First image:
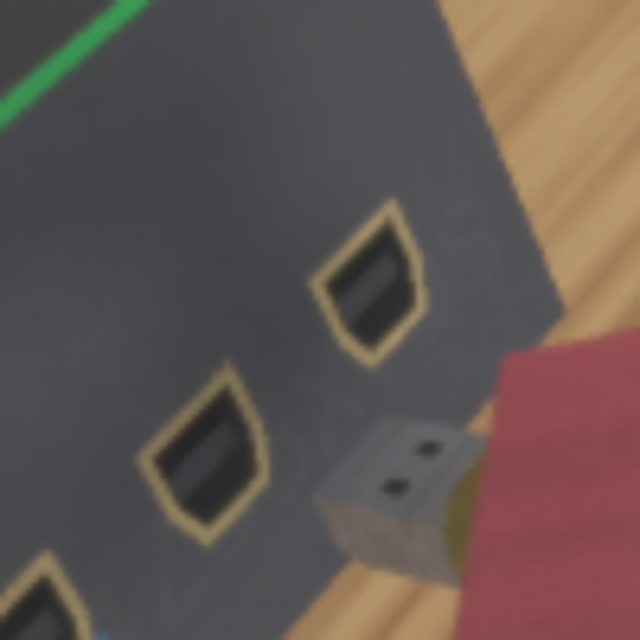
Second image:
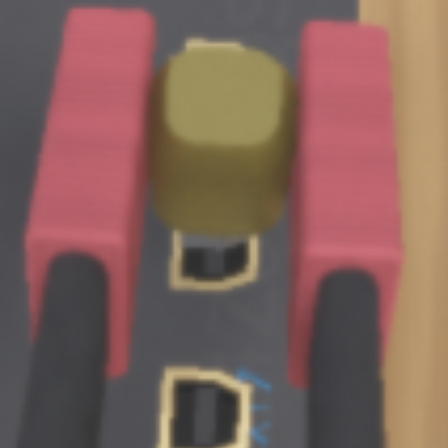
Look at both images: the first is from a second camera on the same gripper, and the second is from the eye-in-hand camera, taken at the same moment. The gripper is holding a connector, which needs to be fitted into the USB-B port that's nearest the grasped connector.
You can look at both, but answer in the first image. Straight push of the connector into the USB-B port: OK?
Yes. It's lined up and straight, so push it straight in.
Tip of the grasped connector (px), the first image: (368, 496)
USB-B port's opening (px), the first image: (211, 461)
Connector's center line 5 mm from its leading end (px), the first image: (425, 509)
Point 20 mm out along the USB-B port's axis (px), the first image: (426, 511)
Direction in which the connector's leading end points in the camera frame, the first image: [-0.81, -0.06, 0.58]
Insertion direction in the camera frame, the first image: [-0.81, -0.06, 0.58]
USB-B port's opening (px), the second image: (215, 245)
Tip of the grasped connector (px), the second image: (217, 211)
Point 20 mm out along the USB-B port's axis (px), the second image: (218, 198)
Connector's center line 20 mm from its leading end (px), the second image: (220, 154)
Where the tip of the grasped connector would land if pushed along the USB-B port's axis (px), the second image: (215, 244)
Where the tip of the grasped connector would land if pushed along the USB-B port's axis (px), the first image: (212, 460)
